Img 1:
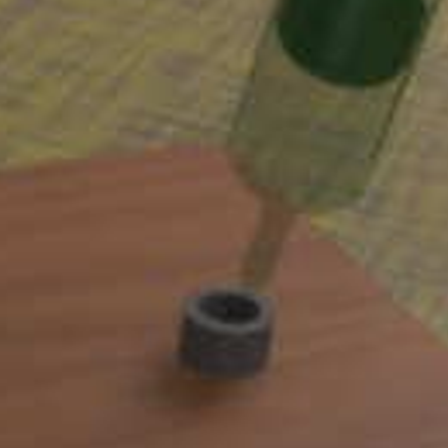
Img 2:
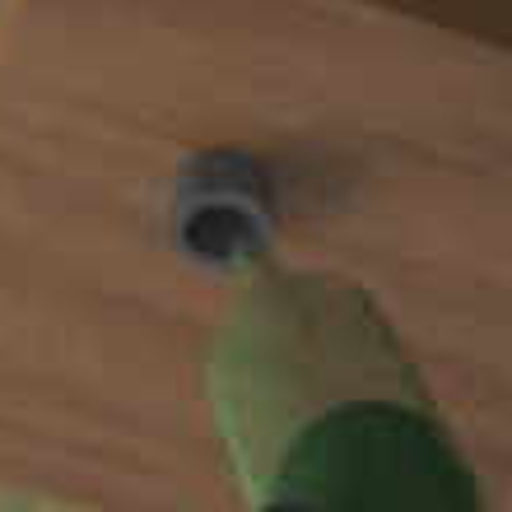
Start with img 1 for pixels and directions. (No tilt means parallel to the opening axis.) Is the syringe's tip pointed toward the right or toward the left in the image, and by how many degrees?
Toward the left, 8°
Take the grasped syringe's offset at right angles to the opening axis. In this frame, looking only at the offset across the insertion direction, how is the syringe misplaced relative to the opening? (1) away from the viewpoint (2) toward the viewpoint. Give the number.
2
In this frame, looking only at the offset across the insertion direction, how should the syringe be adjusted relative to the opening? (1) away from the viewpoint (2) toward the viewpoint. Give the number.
1
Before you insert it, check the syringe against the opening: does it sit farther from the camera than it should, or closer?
Closer
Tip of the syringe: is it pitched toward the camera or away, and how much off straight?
Away, 22°
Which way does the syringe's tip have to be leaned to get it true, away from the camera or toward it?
Toward
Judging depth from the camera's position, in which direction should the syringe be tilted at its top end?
Away from the camera's position
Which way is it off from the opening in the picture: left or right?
Right
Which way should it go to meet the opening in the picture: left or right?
Left
